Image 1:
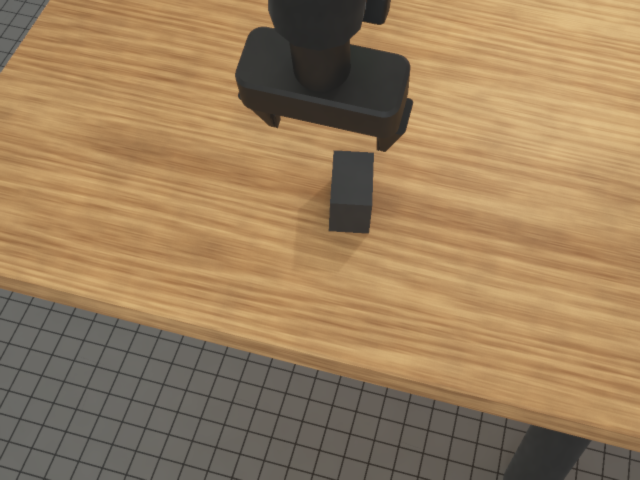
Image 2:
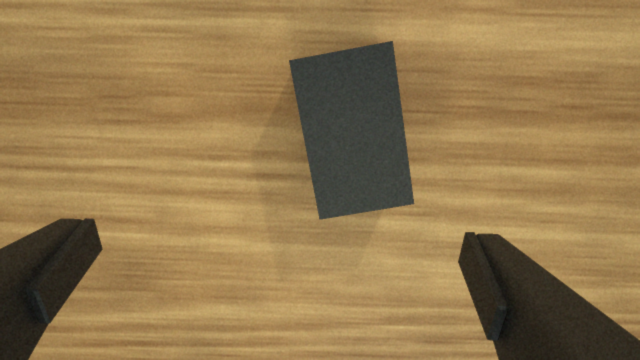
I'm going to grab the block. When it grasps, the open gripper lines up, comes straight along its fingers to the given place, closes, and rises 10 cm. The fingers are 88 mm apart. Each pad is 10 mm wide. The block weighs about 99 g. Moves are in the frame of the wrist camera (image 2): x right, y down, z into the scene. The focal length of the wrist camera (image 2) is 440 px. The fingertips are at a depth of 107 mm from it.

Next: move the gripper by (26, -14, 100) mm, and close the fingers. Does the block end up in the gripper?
Yes

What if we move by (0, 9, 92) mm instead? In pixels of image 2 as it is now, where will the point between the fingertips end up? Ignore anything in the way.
(298, 232)

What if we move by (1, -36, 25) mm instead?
(289, 109)

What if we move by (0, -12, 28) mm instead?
(288, 188)

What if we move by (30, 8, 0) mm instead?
(404, 271)

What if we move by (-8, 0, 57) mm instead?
(272, 219)

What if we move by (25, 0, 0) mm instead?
(384, 239)
